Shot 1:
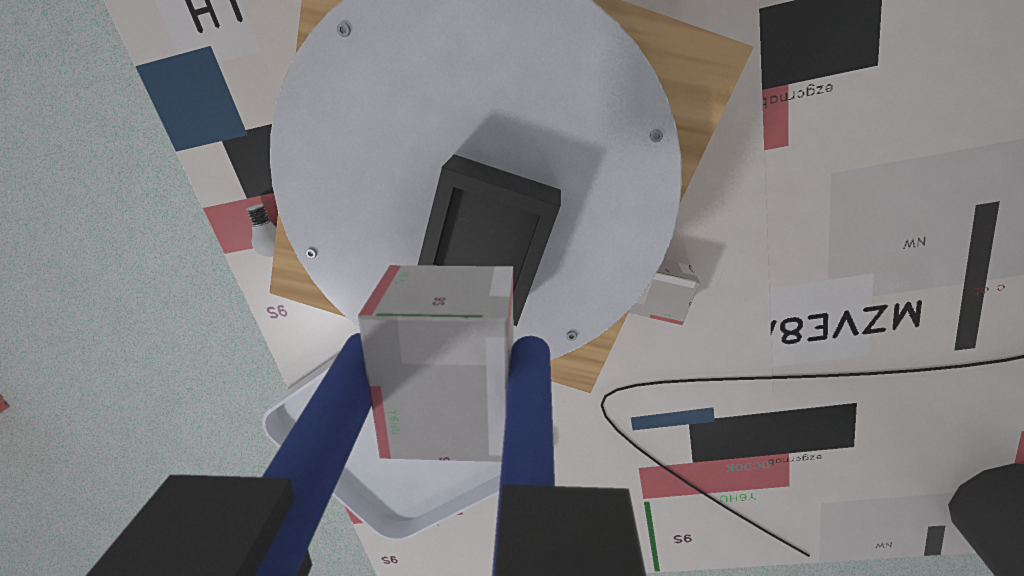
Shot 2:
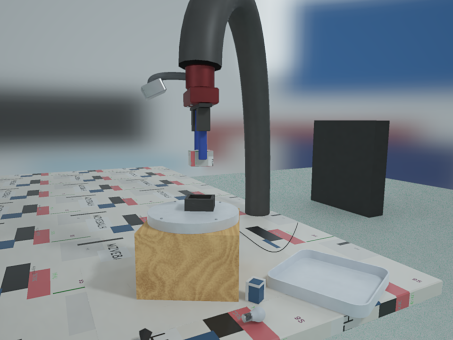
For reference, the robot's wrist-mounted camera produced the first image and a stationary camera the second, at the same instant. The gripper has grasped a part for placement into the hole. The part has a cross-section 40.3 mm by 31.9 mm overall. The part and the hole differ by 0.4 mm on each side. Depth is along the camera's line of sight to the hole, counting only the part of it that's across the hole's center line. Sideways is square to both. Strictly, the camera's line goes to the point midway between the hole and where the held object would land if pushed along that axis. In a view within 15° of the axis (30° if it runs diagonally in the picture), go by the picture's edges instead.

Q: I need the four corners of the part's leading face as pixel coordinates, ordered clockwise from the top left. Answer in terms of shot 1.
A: [393, 266], [510, 267], [511, 390], [407, 388]

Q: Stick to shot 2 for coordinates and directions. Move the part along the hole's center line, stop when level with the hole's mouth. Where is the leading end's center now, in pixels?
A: [200, 196]

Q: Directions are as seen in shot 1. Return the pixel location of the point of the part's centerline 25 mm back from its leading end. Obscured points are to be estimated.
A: [440, 387]

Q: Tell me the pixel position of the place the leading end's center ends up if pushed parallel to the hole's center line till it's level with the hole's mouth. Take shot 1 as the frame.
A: [484, 254]

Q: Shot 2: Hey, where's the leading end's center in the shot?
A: [200, 165]

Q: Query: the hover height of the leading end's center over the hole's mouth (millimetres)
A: 57.5 mm

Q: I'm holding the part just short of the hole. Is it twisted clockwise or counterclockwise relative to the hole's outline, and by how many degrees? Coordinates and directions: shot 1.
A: Counterclockwise, 18 degrees.

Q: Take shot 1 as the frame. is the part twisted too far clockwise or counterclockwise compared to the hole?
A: counterclockwise

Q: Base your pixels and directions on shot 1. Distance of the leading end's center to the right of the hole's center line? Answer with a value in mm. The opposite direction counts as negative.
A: 1.3

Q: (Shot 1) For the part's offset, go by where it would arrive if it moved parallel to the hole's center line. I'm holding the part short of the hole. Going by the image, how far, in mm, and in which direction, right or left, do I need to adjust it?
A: 1.3 mm, left

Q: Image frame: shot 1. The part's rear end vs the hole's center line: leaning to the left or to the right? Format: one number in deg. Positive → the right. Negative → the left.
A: 3

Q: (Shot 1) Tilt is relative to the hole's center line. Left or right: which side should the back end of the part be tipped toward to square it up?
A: Left

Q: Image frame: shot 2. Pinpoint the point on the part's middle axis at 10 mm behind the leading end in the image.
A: [200, 160]

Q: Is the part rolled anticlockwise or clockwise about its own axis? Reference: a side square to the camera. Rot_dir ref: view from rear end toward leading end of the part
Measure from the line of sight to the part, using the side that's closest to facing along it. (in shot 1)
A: Anticlockwise

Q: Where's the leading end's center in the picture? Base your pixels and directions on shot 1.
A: [455, 332]

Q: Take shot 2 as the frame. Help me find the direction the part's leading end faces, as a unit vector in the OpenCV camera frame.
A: [0.00, 1.00, 0.10]

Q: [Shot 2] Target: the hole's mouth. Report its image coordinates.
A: [200, 196]

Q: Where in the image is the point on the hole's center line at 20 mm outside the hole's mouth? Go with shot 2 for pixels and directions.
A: [200, 186]

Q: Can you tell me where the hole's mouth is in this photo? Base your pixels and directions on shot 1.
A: [481, 251]
